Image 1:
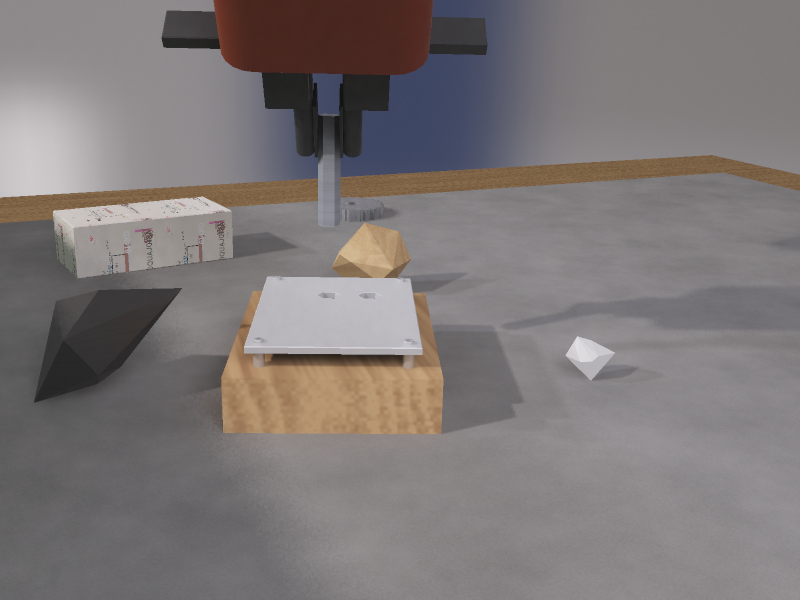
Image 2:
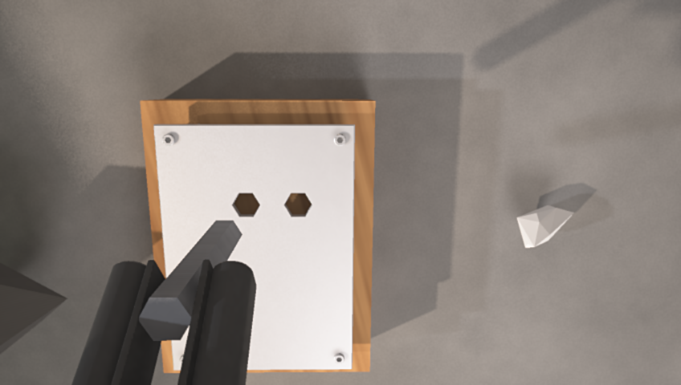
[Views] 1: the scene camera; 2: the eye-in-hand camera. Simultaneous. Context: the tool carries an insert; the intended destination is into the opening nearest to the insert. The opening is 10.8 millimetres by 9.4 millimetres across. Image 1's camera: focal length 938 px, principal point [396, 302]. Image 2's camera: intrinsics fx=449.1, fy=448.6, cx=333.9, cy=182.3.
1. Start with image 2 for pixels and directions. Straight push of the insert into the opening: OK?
Yes. It's lined up and straight, so guide it straight in.
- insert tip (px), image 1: [329, 224]
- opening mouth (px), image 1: [328, 295]
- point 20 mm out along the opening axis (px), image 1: [329, 255]
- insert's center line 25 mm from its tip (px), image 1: [329, 172]
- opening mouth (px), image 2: [246, 205]
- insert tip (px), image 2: [225, 234]
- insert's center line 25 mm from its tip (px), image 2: [202, 266]
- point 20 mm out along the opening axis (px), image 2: [235, 220]
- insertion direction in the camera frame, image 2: [-0.01, -0.21, 0.98]
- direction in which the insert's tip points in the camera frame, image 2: [-0.01, -0.21, 0.98]
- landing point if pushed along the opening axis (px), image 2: [246, 205]
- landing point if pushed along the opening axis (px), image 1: [328, 295]
